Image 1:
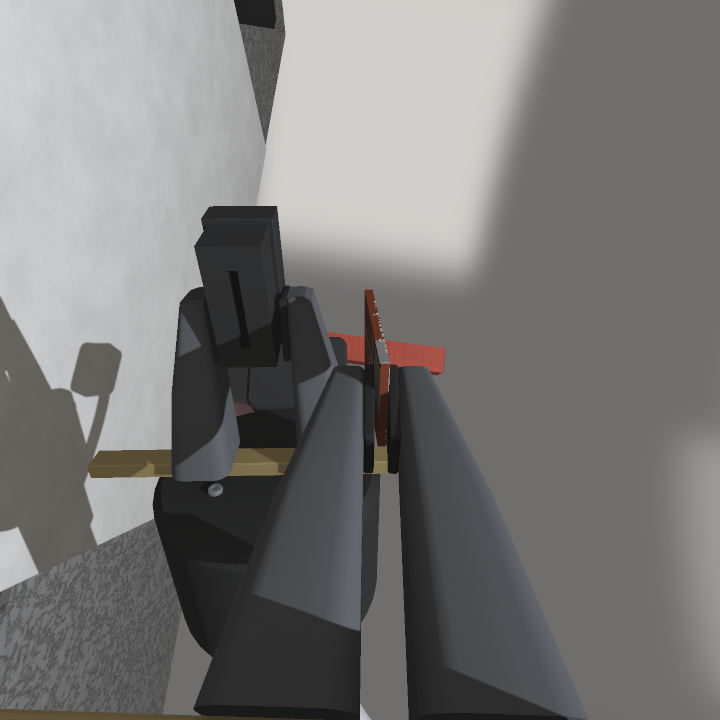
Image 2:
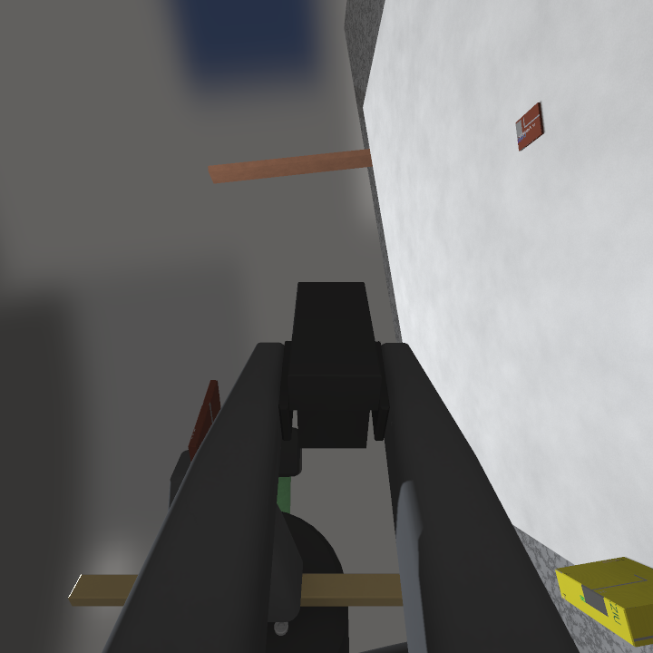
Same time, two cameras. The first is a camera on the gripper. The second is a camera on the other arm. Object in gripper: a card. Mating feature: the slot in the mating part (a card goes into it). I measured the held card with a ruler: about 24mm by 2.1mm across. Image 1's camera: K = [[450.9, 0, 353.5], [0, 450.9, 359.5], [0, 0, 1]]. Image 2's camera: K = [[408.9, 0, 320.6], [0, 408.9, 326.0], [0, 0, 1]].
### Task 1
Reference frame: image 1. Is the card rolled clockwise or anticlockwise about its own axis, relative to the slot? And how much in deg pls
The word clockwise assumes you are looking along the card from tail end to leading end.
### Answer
1° anticlockwise

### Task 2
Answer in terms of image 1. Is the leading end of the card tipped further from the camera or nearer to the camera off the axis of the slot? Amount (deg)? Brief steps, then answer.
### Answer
If it were straight, the card would be seen about 34° from end-on
It's seen about 32° from end-on
Its tail end leans 34 - 32 = 2° nearer to the camera, so its leading end points further from the camera
Answer: 2° further

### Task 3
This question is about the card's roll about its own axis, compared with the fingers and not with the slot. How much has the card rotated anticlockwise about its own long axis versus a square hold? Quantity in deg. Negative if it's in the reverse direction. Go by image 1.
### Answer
0

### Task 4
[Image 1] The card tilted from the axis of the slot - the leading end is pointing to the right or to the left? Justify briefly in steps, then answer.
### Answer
Leading end at (368, 329)
30 mm back along its center line: (382, 401)
If it were straight, that would be at (374, 406)
The difference has a component of 6.9 px to the right
At about 4.51 px/mm, that's 6.9 / 4.51 = 1.5 mm
Its tail end leans asin(1.5 / 30) = 3° that way, so its leading end points to the left
Answer: Left
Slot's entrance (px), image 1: (239, 312)
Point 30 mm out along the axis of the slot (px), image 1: (214, 386)
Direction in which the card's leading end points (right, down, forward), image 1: [-0.08, -0.58, 0.81]
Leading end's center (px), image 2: (204, 410)
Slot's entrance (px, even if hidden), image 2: (331, 393)
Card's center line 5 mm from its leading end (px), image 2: (205, 422)
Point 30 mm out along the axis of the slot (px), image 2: (329, 463)
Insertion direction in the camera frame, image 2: [0.00, -0.83, -0.55]
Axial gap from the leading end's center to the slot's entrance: 2.8 mm
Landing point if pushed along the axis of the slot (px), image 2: (202, 402)
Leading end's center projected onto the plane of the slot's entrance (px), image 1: (367, 323)

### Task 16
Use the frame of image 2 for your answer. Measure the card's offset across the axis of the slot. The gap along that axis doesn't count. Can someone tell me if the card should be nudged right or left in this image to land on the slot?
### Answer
It should be nudged right.
